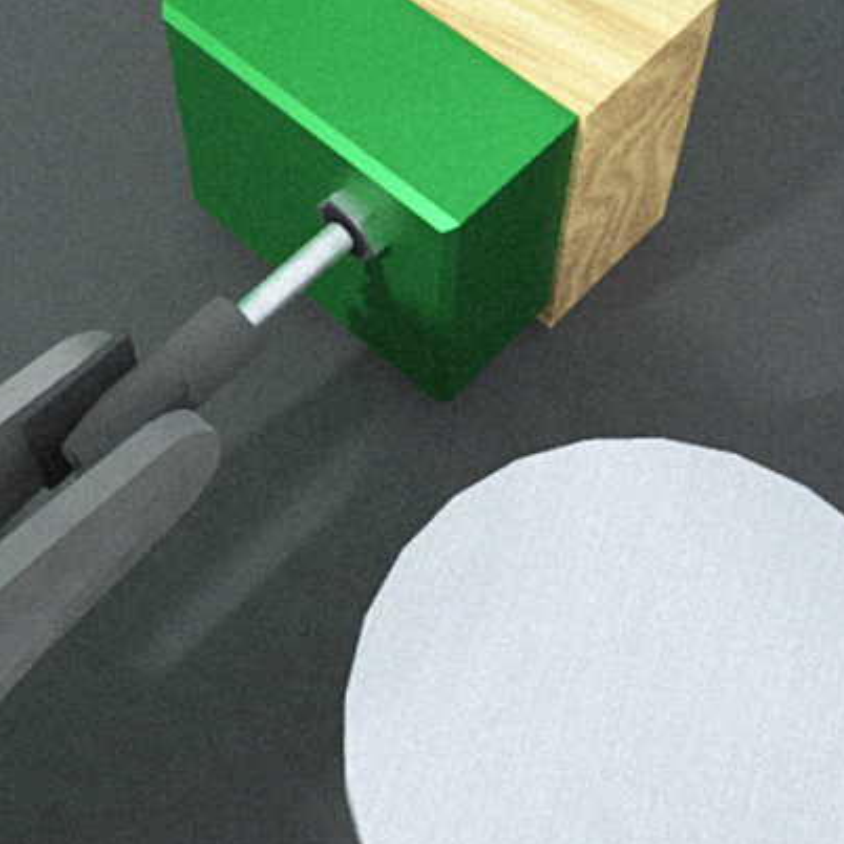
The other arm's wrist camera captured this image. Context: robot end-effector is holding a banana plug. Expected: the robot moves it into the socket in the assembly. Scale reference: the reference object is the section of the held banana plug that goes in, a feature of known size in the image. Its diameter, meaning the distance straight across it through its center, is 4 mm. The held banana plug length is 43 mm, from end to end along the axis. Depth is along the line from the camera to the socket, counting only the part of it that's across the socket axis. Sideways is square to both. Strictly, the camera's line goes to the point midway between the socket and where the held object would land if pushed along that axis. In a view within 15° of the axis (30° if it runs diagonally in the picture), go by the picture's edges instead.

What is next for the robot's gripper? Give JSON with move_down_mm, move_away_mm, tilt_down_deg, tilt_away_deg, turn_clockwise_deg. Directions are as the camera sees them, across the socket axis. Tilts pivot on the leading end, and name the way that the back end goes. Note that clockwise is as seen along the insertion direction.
{"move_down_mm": -0.1, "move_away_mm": 0.0, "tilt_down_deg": 0, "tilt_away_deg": 0, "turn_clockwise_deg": 0}
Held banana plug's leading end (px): [344, 232]
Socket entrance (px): [344, 231]
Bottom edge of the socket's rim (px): [356, 244]
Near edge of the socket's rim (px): [350, 227]
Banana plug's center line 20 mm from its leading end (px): [227, 334]
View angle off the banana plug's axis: 67°
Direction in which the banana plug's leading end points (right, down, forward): [0.68, -0.58, 0.44]

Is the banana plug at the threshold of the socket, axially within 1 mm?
Yes
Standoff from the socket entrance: 0 mm
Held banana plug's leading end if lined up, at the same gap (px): [344, 232]
